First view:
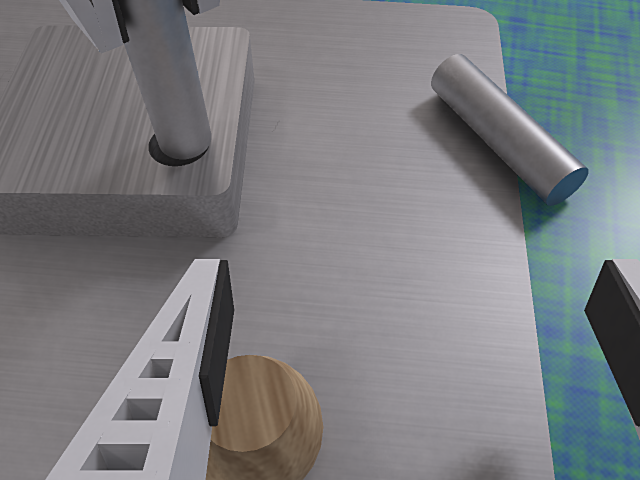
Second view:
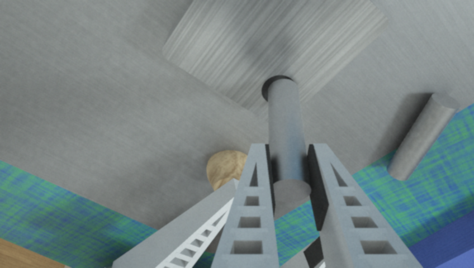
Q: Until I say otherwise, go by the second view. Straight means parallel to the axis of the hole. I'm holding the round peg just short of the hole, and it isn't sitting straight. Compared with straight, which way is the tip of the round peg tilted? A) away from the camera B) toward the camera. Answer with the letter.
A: B
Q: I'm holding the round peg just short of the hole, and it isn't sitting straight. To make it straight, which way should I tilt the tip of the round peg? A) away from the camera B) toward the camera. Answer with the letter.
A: A
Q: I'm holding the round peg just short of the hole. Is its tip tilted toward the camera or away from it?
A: Toward the camera.
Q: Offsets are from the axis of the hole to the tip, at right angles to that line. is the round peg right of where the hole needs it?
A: yes
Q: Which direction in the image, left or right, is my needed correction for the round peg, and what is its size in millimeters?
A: Left, 2 mm
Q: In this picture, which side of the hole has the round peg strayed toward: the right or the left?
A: It has strayed toward the right.
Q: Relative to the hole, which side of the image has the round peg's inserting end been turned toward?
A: Right
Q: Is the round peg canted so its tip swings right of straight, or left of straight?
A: Right
